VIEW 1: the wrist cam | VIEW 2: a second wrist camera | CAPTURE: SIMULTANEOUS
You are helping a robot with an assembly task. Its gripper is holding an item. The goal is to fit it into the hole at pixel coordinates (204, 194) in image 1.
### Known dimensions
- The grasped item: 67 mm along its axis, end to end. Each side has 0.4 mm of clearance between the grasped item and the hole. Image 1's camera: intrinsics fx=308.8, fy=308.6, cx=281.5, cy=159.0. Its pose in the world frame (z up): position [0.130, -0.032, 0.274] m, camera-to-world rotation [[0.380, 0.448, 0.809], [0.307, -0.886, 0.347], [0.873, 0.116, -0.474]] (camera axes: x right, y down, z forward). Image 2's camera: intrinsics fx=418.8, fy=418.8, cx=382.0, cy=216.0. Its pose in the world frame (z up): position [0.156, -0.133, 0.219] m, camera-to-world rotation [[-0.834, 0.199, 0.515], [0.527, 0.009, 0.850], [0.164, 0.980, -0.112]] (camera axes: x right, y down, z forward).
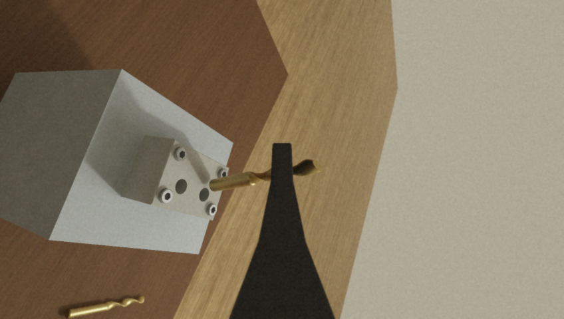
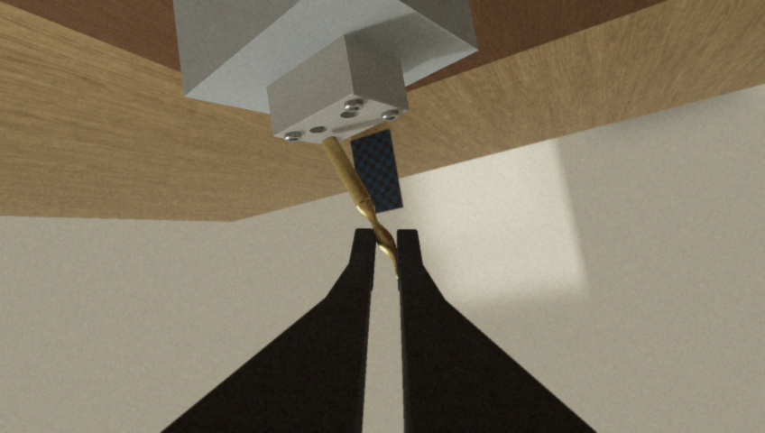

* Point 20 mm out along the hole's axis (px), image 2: (326, 178)
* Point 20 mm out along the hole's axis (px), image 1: (234, 201)
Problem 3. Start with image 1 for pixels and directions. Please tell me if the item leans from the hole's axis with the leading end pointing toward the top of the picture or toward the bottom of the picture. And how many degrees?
14° down
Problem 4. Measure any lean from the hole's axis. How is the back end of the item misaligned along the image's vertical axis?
Tilted up
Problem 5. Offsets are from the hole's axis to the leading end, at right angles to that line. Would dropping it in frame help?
Yes
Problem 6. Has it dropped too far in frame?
No
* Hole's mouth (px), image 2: (318, 129)
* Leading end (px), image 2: (328, 139)
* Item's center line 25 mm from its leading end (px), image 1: (245, 179)
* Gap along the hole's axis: 2.9 mm
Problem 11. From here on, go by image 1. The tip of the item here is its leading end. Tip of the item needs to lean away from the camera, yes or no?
No
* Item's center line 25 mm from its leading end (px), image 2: (357, 191)
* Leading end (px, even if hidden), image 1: (213, 185)
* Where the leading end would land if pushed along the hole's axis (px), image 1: (209, 184)
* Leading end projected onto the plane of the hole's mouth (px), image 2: (327, 133)
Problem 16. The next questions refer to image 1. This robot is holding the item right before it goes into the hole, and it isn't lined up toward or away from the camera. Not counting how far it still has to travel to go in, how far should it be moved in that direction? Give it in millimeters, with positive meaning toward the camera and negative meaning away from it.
+2.2 mm
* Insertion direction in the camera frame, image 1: [-0.87, -0.12, 0.47]
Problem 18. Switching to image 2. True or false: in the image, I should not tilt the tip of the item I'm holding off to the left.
True
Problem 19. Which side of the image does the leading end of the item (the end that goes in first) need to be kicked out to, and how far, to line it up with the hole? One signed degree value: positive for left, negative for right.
-20°
